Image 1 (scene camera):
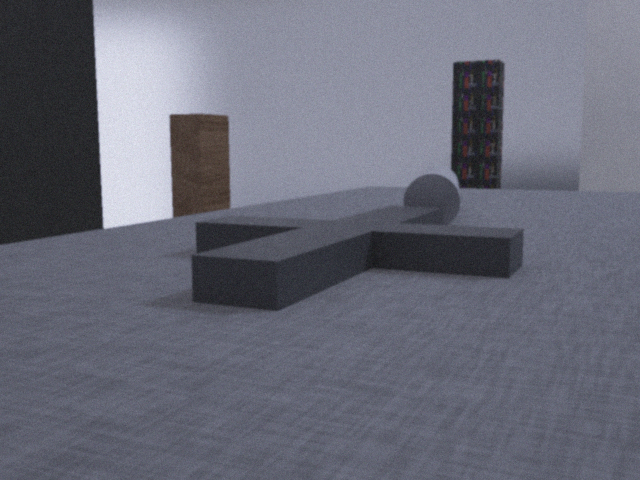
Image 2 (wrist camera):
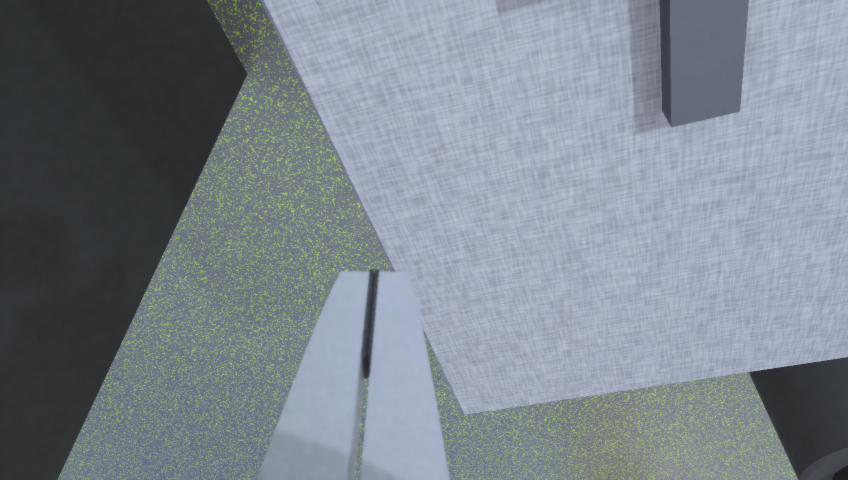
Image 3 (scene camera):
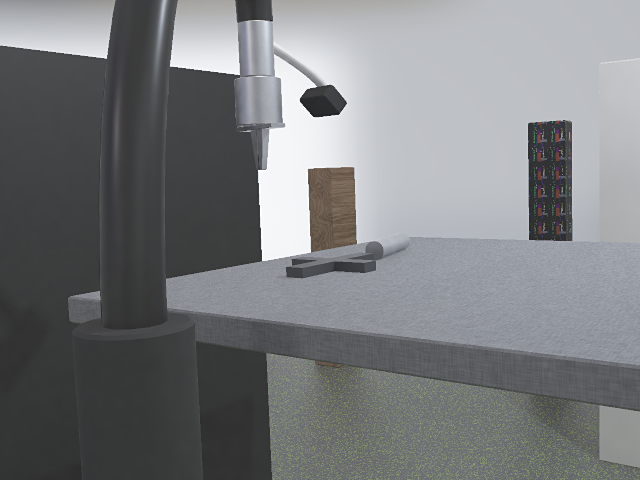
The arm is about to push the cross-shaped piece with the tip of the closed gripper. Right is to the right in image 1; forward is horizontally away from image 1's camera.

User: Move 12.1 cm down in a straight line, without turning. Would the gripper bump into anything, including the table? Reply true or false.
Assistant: false
